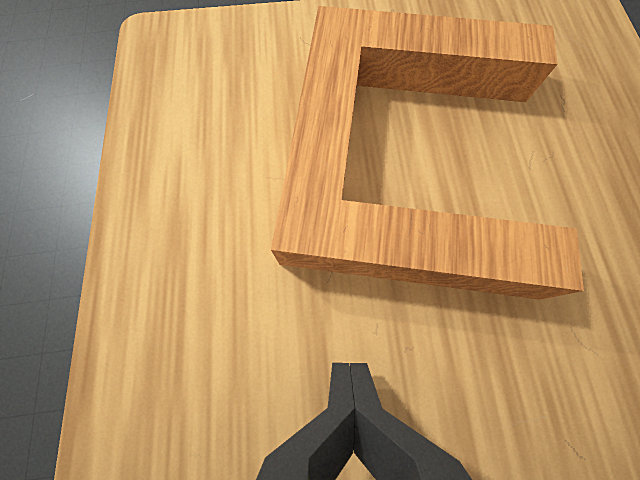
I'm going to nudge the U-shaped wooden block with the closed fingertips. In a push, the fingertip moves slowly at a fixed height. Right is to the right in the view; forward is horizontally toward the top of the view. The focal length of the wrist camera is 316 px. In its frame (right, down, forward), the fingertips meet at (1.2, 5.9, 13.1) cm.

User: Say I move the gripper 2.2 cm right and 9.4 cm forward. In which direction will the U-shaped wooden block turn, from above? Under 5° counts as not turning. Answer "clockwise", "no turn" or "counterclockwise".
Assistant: no turn

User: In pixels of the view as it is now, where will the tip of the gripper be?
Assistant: (387, 179)

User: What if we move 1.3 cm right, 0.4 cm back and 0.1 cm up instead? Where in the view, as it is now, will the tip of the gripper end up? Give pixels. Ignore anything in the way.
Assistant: (380, 394)
